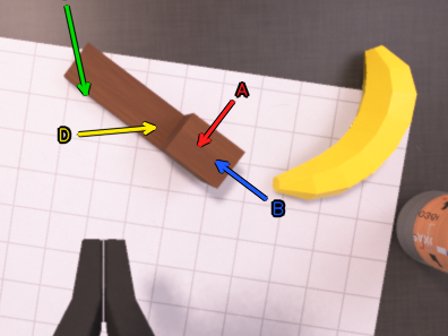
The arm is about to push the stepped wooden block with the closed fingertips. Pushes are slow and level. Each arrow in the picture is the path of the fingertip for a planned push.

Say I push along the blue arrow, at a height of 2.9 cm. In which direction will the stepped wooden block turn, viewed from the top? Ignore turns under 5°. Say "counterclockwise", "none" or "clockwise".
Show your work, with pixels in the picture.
The push goes from (265, 198) to (217, 162).
In the picture, it goes mostly left.
The center of mass is at (168, 128).
The push's line passes through the center of mass.
Pushing left, through the center of mass, slides it with almost no turn.
Answer: none
